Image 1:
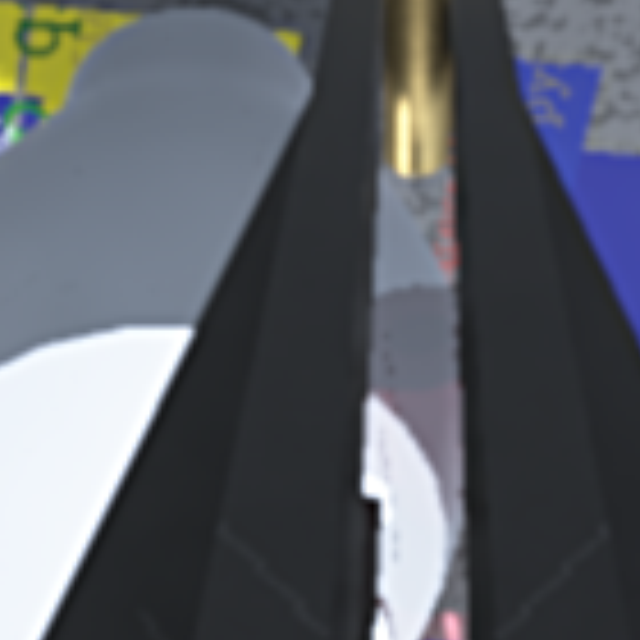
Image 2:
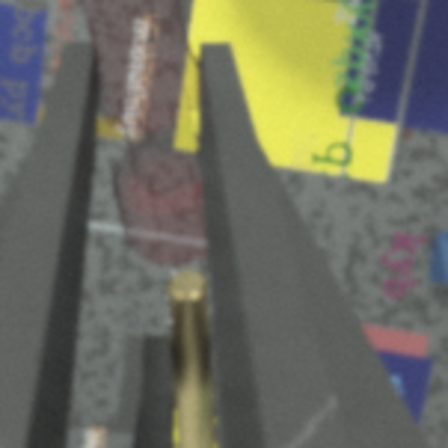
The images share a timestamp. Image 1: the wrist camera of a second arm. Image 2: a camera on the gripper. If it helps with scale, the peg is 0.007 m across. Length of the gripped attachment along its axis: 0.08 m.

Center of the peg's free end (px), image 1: x=415, y=161
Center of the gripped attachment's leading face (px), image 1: x=419, y=332
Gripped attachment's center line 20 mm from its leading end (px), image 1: x=439, y=504
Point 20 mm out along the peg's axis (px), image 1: x=414, y=324
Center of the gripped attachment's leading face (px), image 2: x=180, y=221
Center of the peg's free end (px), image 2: x=187, y=281
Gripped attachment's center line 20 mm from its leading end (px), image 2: x=159, y=125
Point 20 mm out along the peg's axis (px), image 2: x=181, y=185
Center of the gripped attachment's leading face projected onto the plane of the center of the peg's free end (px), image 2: x=185, y=304
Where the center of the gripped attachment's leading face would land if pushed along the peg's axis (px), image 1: x=420, y=190

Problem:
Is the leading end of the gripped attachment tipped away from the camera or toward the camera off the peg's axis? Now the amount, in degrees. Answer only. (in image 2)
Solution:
5° away

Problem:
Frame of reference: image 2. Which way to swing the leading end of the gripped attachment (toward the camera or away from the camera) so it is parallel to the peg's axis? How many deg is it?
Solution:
5° toward

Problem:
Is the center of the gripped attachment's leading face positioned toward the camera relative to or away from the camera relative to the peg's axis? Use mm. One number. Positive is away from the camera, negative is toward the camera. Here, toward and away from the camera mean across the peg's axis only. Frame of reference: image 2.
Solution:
-5

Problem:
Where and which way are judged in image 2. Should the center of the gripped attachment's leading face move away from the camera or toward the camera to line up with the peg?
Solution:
Away

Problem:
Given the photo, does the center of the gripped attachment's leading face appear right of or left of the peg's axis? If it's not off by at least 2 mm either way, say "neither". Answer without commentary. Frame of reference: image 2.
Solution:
neither

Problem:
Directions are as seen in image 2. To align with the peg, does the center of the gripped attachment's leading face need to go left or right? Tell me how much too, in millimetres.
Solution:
1 mm right
